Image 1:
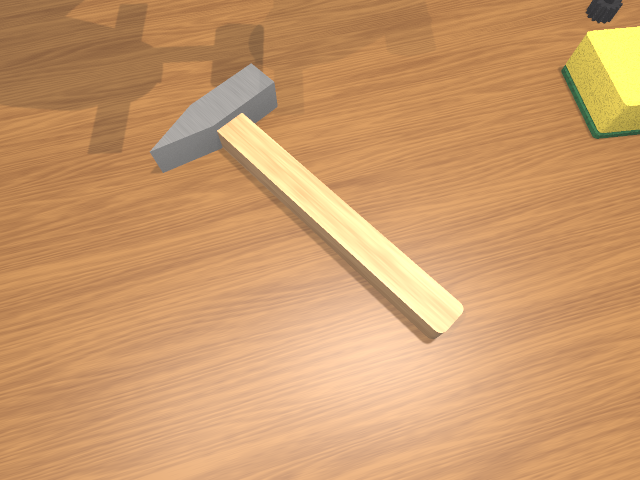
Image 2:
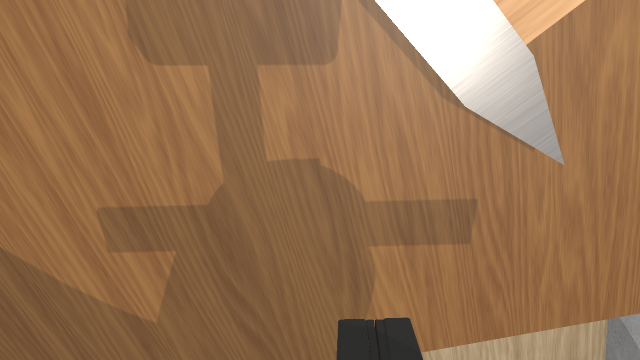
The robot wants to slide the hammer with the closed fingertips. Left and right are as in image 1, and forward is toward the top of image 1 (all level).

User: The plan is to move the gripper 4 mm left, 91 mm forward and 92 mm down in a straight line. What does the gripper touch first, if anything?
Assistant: Nothing
